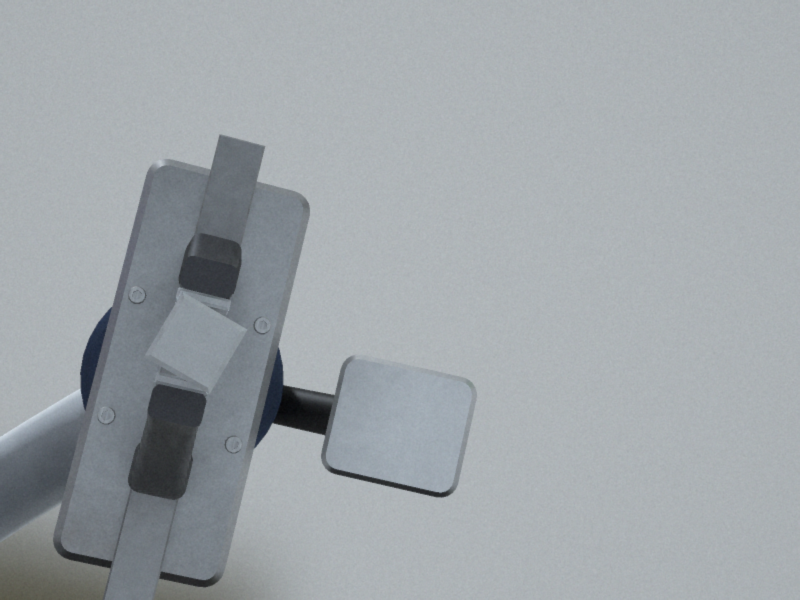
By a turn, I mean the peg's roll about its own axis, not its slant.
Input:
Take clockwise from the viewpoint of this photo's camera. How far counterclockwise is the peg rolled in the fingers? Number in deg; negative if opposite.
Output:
-17
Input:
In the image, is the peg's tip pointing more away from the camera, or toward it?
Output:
toward
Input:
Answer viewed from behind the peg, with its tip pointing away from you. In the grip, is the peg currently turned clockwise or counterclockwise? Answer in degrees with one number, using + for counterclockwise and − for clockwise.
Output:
17
